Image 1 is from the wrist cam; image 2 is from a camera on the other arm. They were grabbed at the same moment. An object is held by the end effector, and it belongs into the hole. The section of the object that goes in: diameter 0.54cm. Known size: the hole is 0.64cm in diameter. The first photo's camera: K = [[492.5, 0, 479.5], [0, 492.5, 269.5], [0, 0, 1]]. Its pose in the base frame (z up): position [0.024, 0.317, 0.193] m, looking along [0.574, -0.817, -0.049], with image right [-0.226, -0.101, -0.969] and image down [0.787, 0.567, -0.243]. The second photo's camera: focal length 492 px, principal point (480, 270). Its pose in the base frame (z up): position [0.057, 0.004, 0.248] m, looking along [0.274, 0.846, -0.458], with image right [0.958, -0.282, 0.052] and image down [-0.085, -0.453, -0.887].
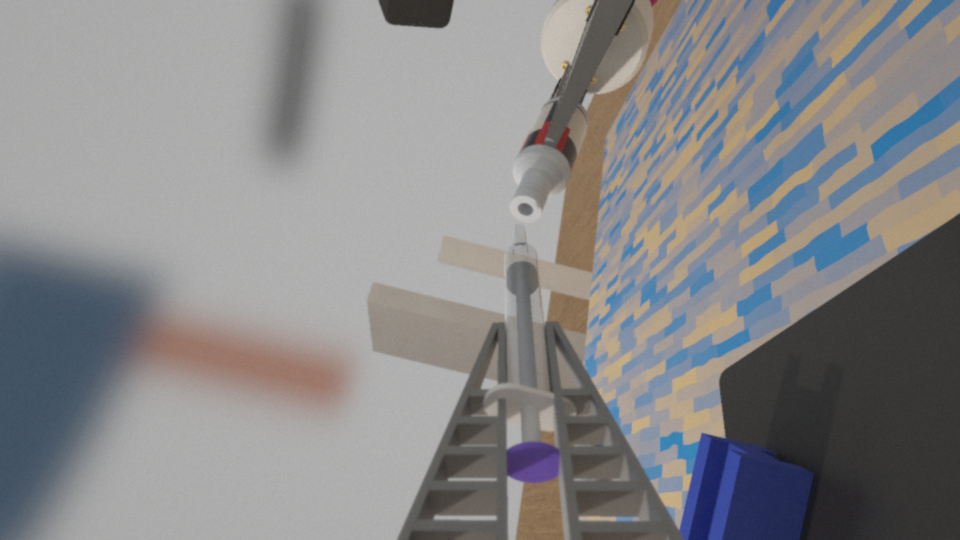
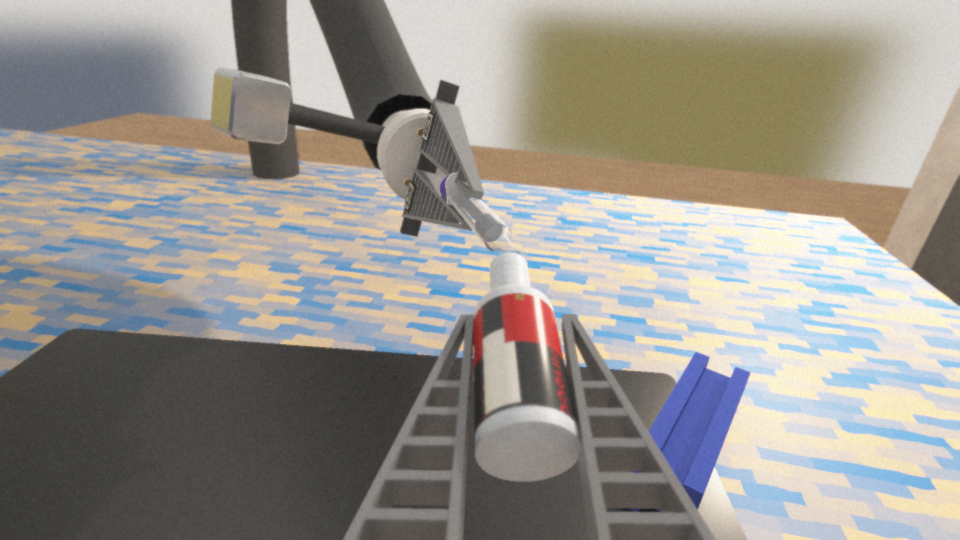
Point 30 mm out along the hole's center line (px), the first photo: (503, 261)
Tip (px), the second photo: (514, 255)
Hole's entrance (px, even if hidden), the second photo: (508, 268)

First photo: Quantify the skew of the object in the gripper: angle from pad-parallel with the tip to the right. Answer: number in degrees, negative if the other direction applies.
0
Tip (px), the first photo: (519, 228)
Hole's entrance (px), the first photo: (525, 209)
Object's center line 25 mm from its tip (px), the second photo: (493, 233)
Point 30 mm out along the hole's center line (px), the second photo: (503, 221)

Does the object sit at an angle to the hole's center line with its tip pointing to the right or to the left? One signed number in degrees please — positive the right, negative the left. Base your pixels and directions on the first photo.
-13

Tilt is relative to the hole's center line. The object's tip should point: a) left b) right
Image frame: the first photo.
b
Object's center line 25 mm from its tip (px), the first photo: (521, 266)
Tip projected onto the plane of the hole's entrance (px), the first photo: (524, 214)
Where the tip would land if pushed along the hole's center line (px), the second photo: (516, 269)
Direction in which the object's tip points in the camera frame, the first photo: [0.03, -0.60, 0.80]

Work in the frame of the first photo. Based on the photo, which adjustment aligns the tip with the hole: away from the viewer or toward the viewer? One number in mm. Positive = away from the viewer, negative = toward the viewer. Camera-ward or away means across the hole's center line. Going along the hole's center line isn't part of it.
-2.8

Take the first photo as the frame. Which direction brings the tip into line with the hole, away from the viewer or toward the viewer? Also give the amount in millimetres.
2.8 mm toward

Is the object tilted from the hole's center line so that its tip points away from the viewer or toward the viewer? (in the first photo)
Away

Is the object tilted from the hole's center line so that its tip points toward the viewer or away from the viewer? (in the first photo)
Away

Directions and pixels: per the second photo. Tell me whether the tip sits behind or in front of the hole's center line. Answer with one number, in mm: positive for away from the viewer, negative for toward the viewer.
+1.1

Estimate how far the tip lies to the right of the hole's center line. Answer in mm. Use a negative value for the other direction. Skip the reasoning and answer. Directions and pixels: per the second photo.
+2.6

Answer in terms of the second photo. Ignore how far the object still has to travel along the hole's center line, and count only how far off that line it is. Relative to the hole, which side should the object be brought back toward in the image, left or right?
Left
